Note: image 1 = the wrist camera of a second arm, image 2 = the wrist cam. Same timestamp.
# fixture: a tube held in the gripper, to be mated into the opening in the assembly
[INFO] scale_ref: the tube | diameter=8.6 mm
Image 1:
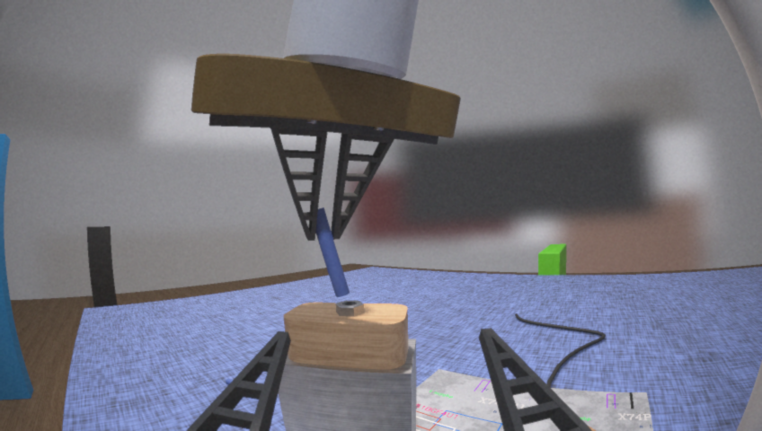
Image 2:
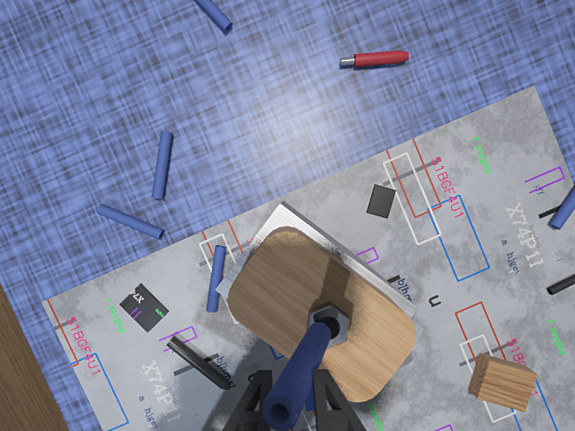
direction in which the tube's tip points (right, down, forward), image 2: [0.26, -0.04, 0.97]
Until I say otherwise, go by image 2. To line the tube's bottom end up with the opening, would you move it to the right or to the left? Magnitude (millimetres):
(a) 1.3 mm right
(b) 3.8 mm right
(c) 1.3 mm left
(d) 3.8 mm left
b
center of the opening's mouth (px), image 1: (349, 303)
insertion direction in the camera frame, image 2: [0.00, -0.05, 1.00]
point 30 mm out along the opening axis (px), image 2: (339, 364)
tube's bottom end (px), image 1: (342, 294)
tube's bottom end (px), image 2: (319, 334)
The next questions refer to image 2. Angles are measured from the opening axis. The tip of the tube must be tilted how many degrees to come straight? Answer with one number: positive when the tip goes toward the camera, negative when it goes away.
+4.5°
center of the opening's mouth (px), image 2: (328, 328)
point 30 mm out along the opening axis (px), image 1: (347, 253)
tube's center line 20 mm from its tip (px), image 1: (332, 262)
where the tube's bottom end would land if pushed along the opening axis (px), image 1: (343, 304)
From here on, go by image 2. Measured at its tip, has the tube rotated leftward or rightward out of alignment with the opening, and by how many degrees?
Rightward, 14.1°
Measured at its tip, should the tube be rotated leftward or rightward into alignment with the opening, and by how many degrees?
Leftward, 14.1°
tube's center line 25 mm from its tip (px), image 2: (304, 363)
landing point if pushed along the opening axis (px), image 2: (317, 327)
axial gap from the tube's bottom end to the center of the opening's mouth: 6.2 mm
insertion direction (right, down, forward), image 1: [0.04, 1.00, -0.03]
